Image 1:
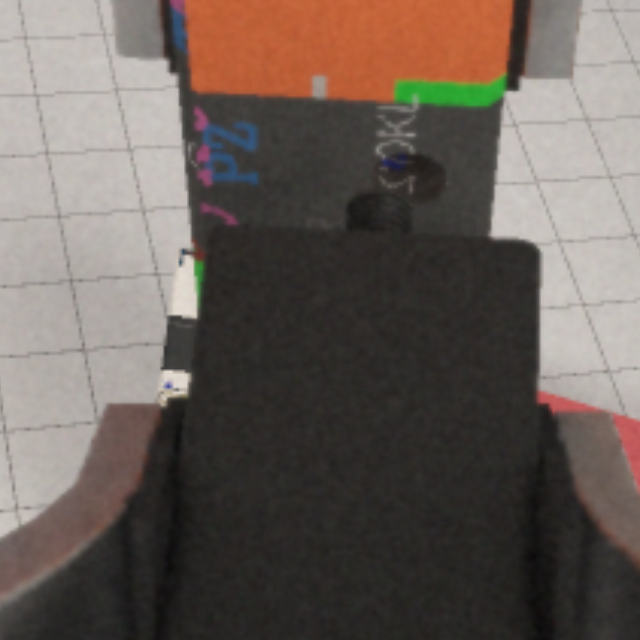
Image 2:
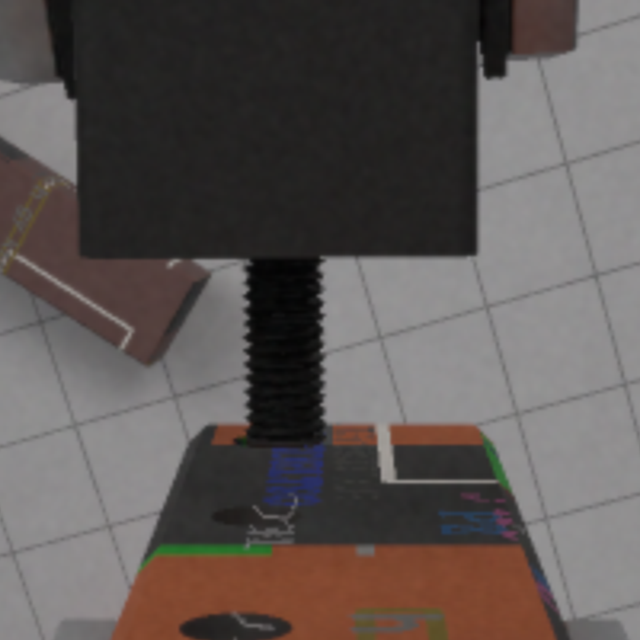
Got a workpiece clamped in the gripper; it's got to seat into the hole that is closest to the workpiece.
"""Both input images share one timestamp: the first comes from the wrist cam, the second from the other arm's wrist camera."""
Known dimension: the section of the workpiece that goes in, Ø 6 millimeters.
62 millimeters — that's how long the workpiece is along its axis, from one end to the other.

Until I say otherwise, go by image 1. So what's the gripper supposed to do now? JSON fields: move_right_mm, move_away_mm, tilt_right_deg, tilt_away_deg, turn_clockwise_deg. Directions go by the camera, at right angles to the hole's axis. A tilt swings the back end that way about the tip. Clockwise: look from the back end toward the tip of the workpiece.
{"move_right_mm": 2.3, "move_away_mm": 2.4, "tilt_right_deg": 0, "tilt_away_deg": 0, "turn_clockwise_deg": 0}

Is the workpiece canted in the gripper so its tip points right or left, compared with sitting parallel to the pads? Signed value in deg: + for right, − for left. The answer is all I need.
2
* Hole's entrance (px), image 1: (408, 179)
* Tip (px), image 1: (379, 209)
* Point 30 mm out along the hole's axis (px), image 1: (391, 454)
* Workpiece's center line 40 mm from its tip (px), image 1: (352, 610)
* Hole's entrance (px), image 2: (256, 516)
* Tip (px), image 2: (285, 440)
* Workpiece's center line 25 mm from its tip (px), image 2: (281, 79)
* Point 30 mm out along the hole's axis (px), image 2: (251, 95)
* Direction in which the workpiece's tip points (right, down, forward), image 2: [0.00, 0.96, 0.29]
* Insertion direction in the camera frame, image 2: [0.00, 0.96, 0.29]
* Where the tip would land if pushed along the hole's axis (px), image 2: (286, 523)
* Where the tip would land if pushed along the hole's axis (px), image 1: (383, 158)

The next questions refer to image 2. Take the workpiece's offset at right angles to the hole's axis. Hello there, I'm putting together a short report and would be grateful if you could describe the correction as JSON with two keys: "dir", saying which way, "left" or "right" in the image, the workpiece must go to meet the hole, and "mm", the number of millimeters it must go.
{"dir": "left", "mm": 2}

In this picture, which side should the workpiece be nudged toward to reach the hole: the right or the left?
It should be nudged toward the left.
